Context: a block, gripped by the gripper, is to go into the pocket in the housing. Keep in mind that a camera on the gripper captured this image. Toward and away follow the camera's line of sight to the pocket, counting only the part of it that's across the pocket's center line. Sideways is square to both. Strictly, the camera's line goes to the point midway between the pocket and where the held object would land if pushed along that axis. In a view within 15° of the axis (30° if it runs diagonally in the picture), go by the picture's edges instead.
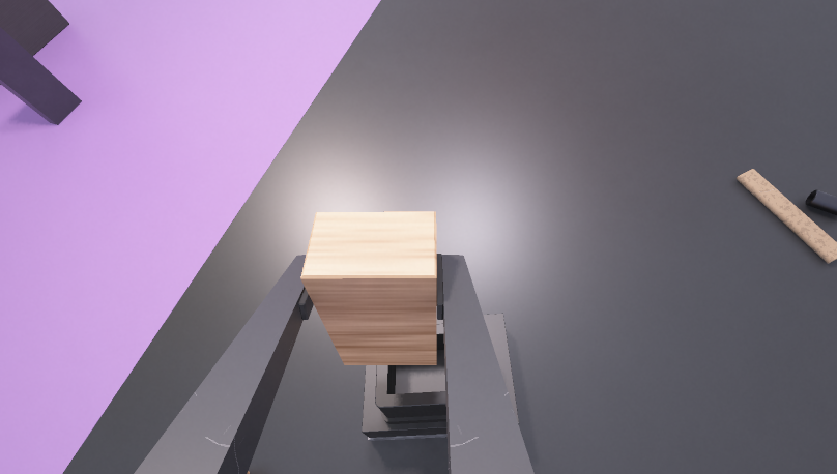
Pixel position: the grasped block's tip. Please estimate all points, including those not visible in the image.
[392, 337]
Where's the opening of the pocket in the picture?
[429, 362]
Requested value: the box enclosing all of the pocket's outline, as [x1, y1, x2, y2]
[387, 332, 474, 394]
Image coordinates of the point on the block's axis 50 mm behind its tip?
[379, 278]
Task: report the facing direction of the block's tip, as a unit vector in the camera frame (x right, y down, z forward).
[0.01, 0.60, 0.80]
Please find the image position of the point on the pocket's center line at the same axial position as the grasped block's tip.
[420, 333]
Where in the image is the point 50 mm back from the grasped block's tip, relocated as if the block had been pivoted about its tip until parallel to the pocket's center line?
[367, 284]
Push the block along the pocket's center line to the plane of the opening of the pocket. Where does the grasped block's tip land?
[405, 366]
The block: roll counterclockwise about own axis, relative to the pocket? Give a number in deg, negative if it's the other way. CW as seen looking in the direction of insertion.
-2
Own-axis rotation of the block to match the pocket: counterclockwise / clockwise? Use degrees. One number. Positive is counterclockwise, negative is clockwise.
+2
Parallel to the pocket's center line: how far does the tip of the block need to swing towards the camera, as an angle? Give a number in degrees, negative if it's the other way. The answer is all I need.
-1
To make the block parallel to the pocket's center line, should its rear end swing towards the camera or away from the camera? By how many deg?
towards, 1°
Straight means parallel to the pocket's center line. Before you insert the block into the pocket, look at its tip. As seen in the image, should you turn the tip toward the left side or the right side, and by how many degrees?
The right side, 5 degrees
